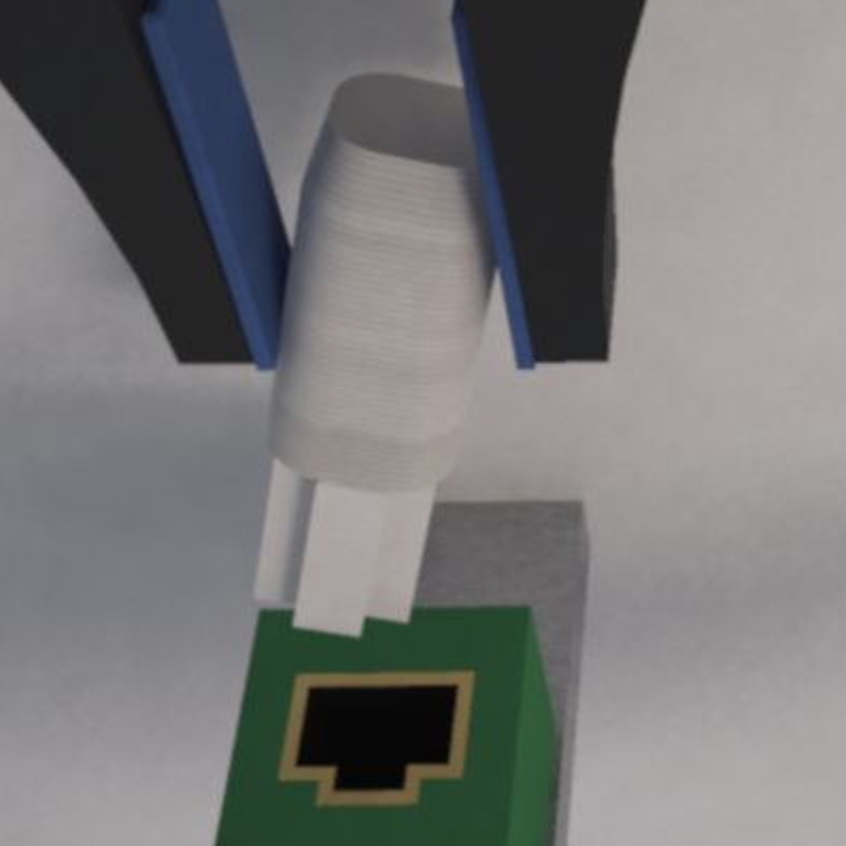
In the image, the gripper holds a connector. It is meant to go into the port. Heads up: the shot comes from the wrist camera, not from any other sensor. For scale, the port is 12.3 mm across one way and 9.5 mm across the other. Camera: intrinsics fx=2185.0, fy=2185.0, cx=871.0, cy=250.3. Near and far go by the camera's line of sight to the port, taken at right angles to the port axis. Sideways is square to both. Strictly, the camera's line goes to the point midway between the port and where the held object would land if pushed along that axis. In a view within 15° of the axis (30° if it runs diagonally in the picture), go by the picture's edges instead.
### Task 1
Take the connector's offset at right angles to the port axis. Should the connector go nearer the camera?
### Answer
Yes

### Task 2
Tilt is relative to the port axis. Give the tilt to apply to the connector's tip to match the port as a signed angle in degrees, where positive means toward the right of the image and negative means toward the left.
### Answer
+19°

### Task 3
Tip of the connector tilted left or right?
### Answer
Left

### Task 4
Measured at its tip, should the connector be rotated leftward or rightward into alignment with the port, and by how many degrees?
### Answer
Rightward, 19°

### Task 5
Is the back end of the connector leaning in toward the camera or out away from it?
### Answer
away

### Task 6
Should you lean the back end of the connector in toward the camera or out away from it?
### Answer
toward

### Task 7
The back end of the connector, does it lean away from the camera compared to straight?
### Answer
Yes
